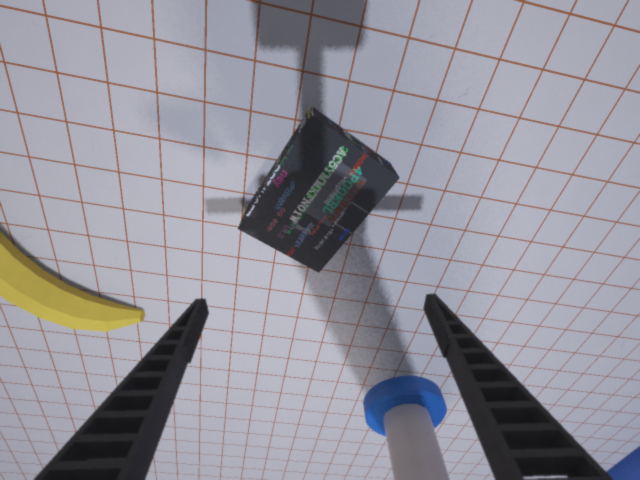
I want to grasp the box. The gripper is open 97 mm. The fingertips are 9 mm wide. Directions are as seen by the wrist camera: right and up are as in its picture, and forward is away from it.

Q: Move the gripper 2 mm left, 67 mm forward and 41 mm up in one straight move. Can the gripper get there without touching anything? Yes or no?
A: Yes
